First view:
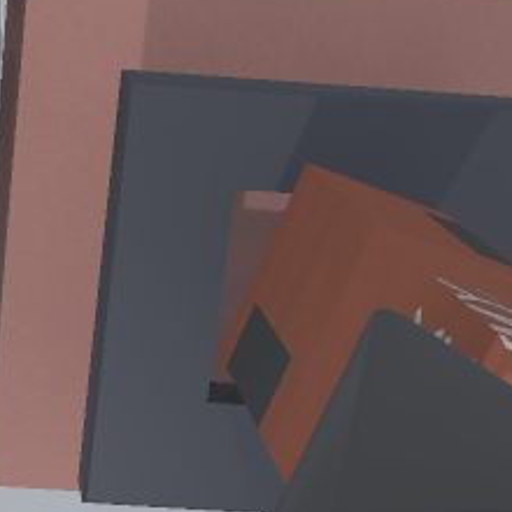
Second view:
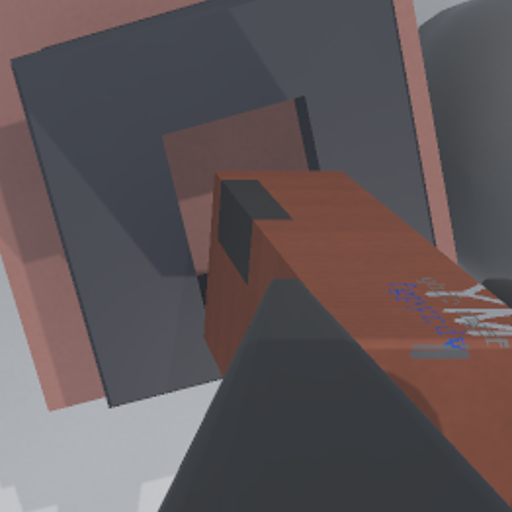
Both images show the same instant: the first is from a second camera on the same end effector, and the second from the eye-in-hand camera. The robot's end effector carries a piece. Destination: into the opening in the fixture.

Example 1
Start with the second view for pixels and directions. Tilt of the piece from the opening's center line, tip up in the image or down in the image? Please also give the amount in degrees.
0°
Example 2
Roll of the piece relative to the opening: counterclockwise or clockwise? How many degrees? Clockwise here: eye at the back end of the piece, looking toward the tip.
clockwise, 16°
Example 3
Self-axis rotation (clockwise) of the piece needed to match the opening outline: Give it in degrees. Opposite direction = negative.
-16
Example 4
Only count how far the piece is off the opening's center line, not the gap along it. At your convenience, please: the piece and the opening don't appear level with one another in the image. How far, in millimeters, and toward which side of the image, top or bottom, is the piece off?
Toward the bottom, 3.6 mm
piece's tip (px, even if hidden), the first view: x=328, y=282
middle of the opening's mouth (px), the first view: x=304, y=304
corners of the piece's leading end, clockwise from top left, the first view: x=308, y=168, x=435, y=216, x=348, y=390, x=225, y=347
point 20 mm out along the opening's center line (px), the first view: x=373, y=395
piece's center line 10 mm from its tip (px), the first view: x=364, y=324
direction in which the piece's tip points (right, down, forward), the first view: [0.00, -0.29, 0.96]
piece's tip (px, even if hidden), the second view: x=270, y=254
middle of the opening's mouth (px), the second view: x=253, y=205
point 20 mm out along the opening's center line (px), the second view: x=309, y=274
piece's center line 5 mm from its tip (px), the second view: x=283, y=272
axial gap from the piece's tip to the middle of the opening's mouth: 4.9 mm
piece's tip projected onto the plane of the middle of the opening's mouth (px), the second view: x=258, y=238
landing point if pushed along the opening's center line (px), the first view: x=313, y=264
